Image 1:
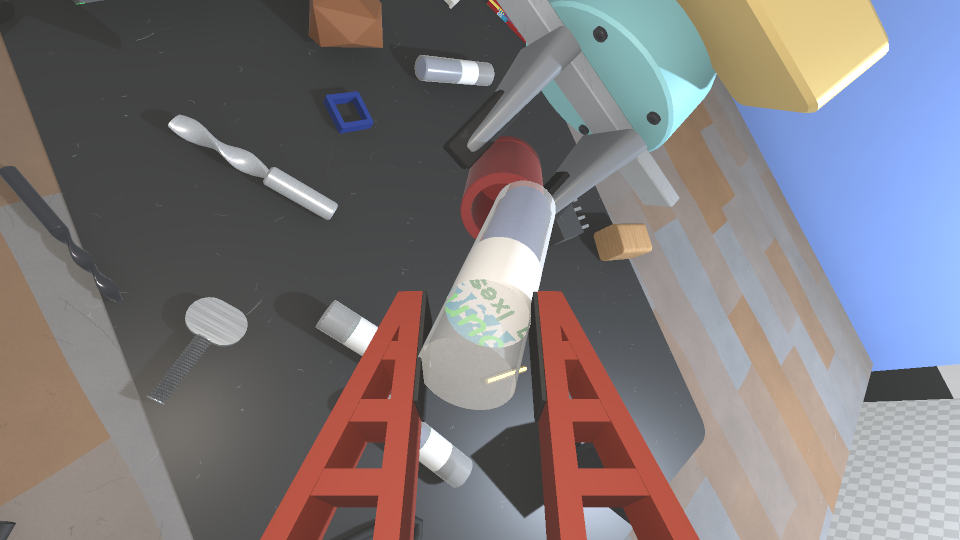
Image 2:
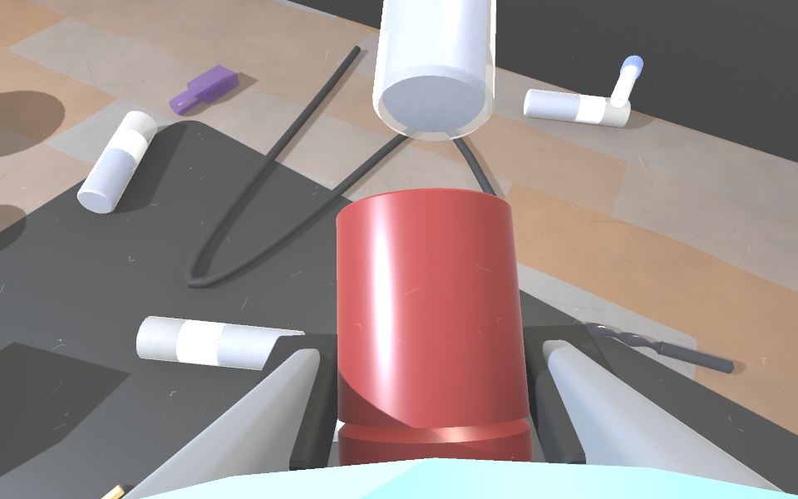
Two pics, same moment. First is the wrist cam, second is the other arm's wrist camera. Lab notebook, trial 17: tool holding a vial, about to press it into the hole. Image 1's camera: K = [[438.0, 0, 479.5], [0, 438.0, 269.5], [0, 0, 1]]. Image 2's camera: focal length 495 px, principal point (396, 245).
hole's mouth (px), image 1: (502, 213)
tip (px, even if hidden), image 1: (525, 207)
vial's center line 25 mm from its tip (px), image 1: (509, 253)
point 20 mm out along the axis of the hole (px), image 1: (500, 246)
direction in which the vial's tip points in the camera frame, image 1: [0.24, -0.56, 0.80]
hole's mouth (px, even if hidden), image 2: (423, 215)
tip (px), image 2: (432, 111)
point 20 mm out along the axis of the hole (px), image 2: (417, 100)
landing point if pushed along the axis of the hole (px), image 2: (436, 193)
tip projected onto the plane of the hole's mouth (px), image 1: (525, 189)
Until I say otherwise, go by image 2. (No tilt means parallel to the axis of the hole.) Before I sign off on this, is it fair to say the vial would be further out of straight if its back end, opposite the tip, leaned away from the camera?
Yes
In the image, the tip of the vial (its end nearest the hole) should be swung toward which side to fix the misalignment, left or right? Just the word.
right
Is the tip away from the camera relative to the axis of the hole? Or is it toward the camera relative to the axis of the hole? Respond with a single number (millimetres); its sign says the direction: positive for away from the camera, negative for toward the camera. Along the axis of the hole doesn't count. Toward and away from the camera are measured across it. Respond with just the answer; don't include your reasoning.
-11
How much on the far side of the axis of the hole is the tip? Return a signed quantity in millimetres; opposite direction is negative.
-11
